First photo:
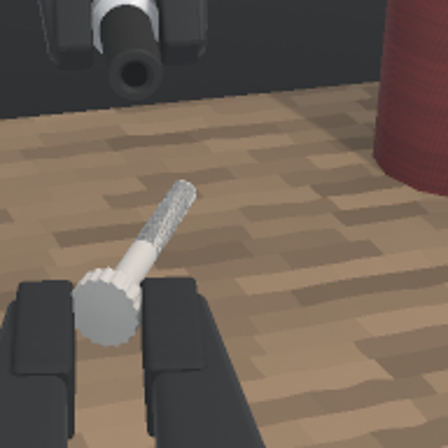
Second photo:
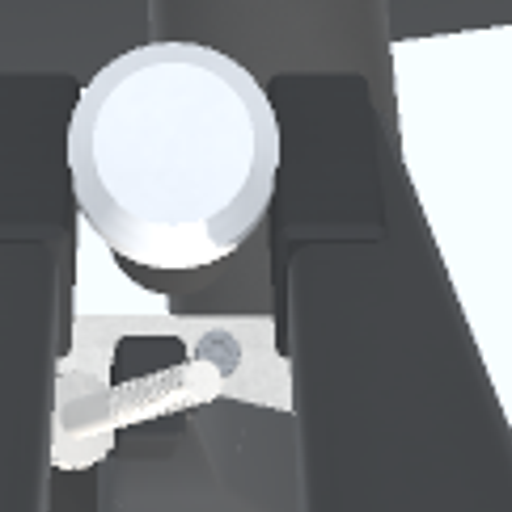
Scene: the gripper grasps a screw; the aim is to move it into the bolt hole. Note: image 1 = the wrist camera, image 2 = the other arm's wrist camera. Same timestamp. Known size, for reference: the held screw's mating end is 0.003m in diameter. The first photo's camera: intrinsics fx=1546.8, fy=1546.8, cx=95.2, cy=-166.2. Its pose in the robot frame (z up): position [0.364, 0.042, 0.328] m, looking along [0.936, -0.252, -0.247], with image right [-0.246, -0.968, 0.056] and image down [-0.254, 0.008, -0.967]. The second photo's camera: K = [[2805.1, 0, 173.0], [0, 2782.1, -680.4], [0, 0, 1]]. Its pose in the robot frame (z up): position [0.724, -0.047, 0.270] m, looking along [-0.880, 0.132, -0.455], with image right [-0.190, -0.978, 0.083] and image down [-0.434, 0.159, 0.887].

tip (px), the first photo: (184, 191)
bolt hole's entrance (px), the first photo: (135, 76)
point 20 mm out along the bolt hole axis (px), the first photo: (148, 138)
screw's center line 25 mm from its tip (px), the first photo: (109, 304)
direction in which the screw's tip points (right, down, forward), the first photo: [0.34, -0.23, 0.91]
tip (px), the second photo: (203, 380)
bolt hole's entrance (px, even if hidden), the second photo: (173, 226)
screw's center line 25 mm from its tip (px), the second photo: (74, 419)
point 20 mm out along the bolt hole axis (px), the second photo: (173, 280)
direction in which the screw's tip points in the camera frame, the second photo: [0.40, -0.43, -0.81]
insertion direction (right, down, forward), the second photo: [0.00, -0.47, -0.88]
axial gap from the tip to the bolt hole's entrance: 42 mm
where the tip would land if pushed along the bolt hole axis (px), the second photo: (210, 287)
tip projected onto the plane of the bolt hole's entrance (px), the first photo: (150, 52)

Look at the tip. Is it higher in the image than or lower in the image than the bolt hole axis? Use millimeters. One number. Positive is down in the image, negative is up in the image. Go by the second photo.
3

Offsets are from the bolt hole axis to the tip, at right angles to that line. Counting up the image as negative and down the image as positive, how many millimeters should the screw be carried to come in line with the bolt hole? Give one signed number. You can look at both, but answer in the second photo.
-3 mm

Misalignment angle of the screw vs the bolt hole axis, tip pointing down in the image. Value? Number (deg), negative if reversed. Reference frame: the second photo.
0

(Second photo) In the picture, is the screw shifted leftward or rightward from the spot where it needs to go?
It's shifted rightward.

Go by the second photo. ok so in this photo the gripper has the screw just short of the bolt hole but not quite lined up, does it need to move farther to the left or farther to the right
farther to the left

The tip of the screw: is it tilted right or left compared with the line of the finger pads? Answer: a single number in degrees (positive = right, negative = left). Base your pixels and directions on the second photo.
21

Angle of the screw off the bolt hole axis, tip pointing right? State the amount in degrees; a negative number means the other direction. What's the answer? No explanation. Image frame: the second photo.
23

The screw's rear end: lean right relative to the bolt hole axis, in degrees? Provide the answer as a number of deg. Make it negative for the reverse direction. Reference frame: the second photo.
-23

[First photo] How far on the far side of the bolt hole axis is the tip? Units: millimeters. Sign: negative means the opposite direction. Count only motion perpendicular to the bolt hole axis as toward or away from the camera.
-3

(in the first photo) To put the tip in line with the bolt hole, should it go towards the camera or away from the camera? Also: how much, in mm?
away, 3 mm

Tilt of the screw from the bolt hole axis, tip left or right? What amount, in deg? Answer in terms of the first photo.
right, 23 degrees

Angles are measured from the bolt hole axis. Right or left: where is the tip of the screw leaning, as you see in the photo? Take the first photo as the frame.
right
